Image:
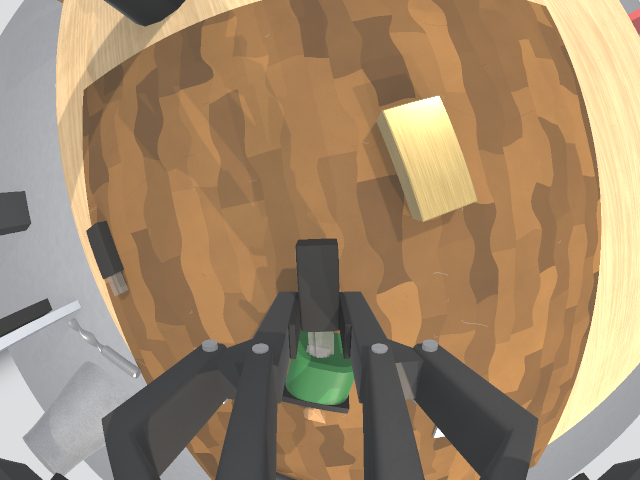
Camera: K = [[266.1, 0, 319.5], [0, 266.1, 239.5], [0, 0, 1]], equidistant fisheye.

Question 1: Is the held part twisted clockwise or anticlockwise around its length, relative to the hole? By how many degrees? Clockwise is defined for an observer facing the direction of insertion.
3 deg anticlockwise
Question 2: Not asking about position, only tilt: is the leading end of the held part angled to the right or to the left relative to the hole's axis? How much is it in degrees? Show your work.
Leading end at [321, 351]
50 mm back along its center line: [317, 251]
If it were straight, that would be at [347, 252]
The difference has a component of 29.0 px to the left
At about 2.39 px/mm, that's 29.0 / 2.39 = 12.1 mm
Its tail end leans asin(12.1 / 50) = 14° that way, so its leading end points to the right
=> 14 deg right
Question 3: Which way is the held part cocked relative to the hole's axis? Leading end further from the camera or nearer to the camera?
further
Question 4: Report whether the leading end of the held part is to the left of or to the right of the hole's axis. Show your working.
Leading end at [321, 351], hole at [318, 350]
Gap along the axis ≈ 3.2 mm
Pushed straight in, it lands at [320, 356]
Its miss has a component of 3.2 px to the right
Scale that way ≈ 2.02 px/mm
Offset = 3.2 / 2.02 = 1.6 mm
=> right
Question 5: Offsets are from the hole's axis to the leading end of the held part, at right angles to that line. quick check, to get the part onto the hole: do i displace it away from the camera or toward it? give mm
away from the camera, 4.3 mm
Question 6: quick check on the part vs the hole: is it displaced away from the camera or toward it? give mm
toward the camera, 4.3 mm
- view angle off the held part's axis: 54 deg
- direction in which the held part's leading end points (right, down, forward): [0.04, 0.98, 0.22]
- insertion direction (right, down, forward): [-0.21, 0.96, 0.17]
